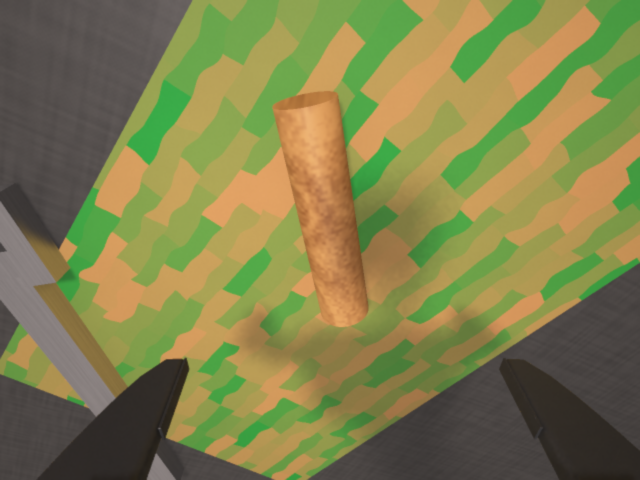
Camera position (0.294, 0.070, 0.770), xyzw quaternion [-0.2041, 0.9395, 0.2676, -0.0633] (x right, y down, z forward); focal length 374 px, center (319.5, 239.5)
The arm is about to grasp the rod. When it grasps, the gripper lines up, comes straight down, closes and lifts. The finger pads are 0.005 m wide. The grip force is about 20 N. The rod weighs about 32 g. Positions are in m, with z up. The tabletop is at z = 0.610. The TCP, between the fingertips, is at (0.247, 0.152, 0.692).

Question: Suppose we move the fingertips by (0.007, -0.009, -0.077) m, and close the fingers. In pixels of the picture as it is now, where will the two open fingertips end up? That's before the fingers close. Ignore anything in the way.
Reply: (225, 215) and (432, 216)

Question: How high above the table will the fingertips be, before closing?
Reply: 0.004 m

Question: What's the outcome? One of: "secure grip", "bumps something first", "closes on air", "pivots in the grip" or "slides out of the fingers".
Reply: secure grip
